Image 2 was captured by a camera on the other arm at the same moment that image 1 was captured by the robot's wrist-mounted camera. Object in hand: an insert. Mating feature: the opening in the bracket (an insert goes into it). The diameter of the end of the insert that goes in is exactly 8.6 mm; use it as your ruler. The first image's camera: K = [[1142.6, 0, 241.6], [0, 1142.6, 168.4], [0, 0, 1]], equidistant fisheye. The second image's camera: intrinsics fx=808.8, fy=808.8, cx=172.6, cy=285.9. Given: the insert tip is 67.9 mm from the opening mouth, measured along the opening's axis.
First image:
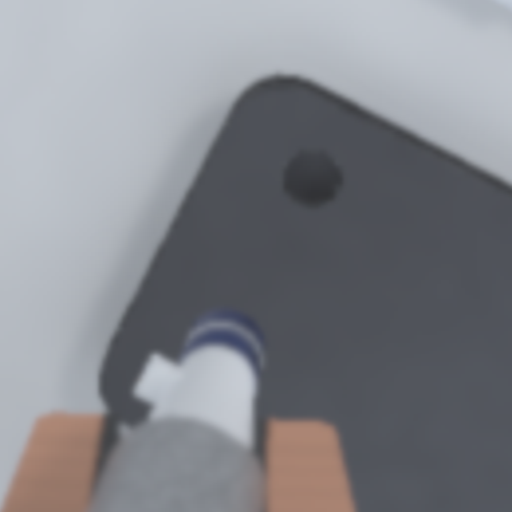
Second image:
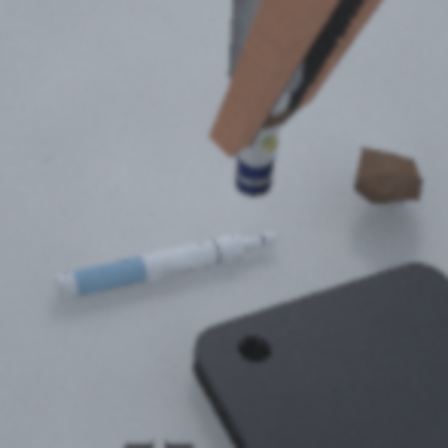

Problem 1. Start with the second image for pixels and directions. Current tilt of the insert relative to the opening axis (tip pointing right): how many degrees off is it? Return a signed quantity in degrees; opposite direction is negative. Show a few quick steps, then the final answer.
Tip at [253, 184]
10 mm back along its center line: [256, 151]
If it were straight, that would be at [258, 150]
The difference has a component of 1.6 px left
At about 4.57 px/mm, that's 1.6 / 4.57 = 0.4 mm
Its tail end leans asin(0.4 / 10) = 2° that way, so its tip points right
Final answer: 2

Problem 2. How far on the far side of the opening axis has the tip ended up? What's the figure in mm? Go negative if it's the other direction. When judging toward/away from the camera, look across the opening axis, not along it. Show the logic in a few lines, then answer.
The second image: tip at [253, 184], opening at [254, 348]
The first image: tip at [227, 341], opening at [311, 179]
Let g be the gap along the axis, d the offset away from the second image's camera, and s the offset to the right in the second image
s ≈ -7.3 mm
In the second image it looks 36.7 mm out along the axis: 0.62 g + 0.78 d + 0.02 s = 36.7
In the first image it looks -9.6 mm across the axis (right is positive): 0.89 d + 0.46 s = -9.6
Solving: g = 68.3 mm, d = -7.0 mm
Final answer: -7.0
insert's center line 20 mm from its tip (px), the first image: [200, 431]
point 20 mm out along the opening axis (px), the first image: [311, 220]
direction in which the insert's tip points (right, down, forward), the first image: [0.12, -0.30, 0.95]
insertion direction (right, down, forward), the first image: [0.06, -0.31, 0.95]
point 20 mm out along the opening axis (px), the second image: [262, 304]
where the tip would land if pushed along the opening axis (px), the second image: [226, 363]
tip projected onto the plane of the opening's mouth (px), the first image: [254, 161]

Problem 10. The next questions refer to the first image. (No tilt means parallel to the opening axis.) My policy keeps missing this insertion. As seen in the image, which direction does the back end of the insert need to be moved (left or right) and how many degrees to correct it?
Right, 4 degrees
